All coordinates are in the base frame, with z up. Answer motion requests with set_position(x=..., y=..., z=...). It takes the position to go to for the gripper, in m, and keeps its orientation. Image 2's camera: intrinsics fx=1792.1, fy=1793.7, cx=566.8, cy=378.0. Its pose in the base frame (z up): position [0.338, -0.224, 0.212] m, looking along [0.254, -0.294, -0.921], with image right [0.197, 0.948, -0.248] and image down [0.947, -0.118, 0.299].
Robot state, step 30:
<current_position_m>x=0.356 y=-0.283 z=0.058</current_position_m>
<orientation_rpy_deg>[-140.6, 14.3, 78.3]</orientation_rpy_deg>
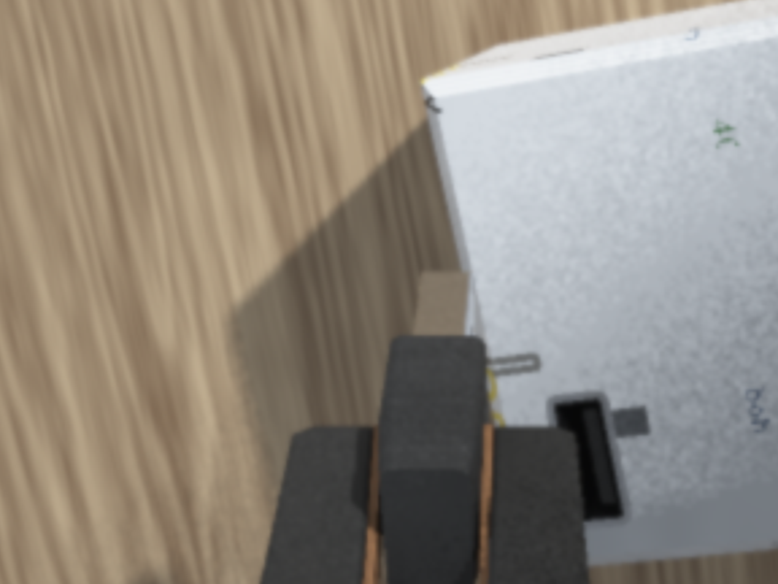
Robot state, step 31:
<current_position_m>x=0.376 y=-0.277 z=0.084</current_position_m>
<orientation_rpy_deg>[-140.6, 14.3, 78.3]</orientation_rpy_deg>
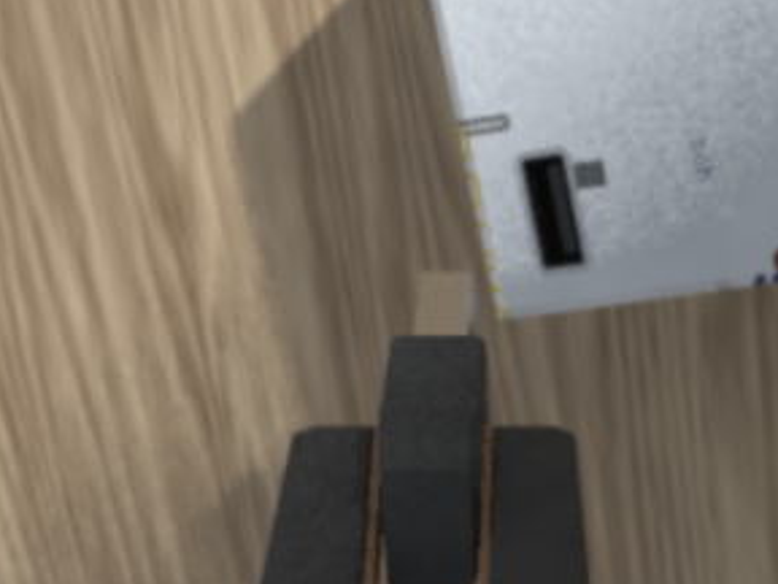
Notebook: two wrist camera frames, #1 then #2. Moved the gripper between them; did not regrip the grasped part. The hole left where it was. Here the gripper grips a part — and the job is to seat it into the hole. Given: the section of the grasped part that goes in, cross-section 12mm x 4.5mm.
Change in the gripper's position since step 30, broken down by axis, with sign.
x=0.020 y=0.006 z=0.026

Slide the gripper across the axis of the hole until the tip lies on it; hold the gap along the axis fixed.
set_position(x=0.374, y=-0.277, z=0.084)
